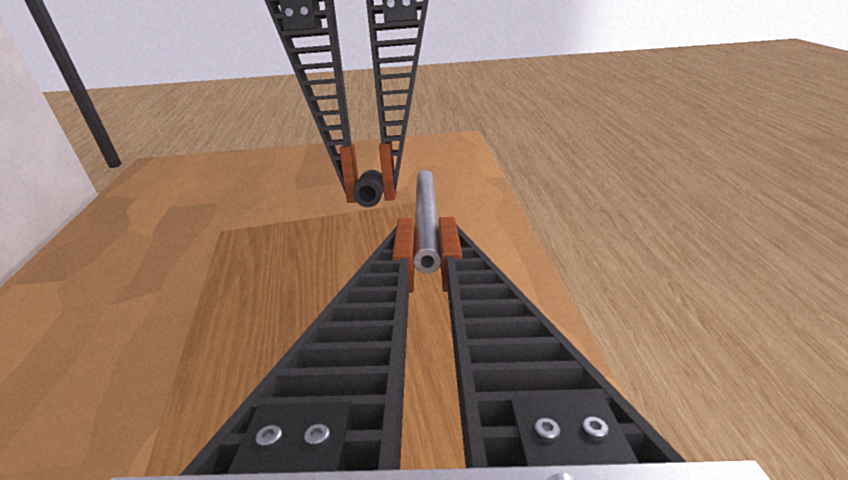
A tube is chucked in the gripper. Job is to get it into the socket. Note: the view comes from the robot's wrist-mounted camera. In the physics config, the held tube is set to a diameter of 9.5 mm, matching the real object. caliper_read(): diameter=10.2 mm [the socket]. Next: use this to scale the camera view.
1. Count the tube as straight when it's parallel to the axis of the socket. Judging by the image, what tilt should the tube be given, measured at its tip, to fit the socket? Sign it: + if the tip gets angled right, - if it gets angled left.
2°
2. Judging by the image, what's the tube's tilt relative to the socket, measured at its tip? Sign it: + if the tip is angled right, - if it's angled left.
-2°
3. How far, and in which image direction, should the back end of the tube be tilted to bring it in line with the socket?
2° to the left
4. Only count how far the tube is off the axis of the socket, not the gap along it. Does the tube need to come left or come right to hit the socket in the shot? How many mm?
Left, 28.3 mm
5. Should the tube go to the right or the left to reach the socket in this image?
The left
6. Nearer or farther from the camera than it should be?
nearer
